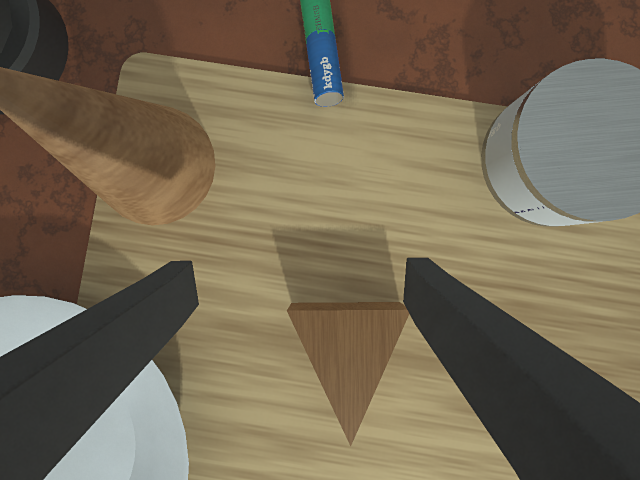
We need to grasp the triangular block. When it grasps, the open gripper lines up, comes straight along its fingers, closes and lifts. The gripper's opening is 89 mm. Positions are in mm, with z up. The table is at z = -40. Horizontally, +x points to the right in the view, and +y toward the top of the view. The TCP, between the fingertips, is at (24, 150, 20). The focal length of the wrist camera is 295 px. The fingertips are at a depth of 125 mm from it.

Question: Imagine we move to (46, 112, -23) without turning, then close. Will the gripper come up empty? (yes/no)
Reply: no

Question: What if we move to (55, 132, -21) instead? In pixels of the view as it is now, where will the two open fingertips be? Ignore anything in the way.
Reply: (281, 307) and (440, 305)

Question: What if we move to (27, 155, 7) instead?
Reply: (215, 269) and (404, 267)

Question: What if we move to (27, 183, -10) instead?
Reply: (227, 216) and (393, 213)

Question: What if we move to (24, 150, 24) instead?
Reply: (191, 284) and (407, 281)
